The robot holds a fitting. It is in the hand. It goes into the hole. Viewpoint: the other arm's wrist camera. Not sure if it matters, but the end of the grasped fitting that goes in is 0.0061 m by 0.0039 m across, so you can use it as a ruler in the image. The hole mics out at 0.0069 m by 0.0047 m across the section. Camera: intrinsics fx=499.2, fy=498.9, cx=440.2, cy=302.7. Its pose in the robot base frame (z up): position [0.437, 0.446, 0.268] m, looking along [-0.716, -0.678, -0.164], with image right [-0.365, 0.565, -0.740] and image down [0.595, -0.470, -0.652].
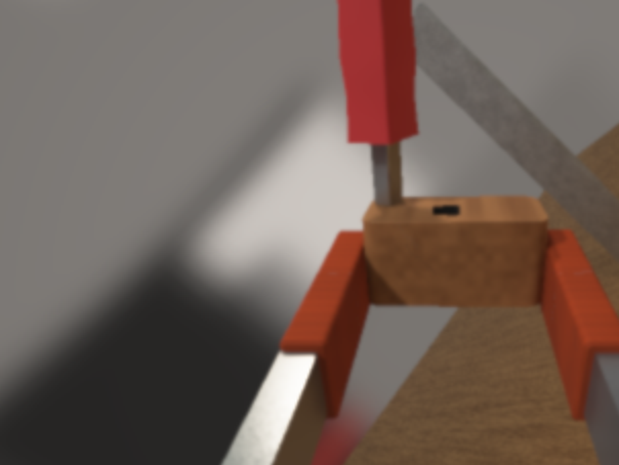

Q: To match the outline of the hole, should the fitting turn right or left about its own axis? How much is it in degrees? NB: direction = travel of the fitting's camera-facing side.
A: Unclear from this view: probably between 13° right and 44° right. A closer look or another angle would help.

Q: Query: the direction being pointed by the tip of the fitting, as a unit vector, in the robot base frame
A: [0.21, -0.71, -0.67]

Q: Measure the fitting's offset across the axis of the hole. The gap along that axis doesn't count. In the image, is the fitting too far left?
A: Yes

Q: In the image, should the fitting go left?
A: No

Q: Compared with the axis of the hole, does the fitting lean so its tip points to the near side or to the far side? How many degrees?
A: 0°

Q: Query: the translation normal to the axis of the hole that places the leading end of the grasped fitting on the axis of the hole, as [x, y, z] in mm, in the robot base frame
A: [1.1, 8.5, -8.8]

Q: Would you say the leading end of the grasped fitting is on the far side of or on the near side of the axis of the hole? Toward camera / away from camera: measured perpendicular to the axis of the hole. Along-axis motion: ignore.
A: Far side

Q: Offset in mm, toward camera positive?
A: -6 mm

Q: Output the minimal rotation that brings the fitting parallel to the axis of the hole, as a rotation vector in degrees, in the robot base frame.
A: [0, 0, 0]

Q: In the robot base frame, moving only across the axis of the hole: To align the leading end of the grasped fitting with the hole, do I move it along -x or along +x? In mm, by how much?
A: +x, 1 mm

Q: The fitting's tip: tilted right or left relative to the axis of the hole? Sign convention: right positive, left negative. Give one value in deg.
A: 0
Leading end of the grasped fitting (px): (388, 202)
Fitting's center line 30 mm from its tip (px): (377, 23)
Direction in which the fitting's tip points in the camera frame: [0.02, 0.90, 0.44]

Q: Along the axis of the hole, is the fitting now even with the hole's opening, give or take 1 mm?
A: Yes
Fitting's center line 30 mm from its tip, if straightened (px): (378, 23)
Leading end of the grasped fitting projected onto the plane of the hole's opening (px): (388, 202)
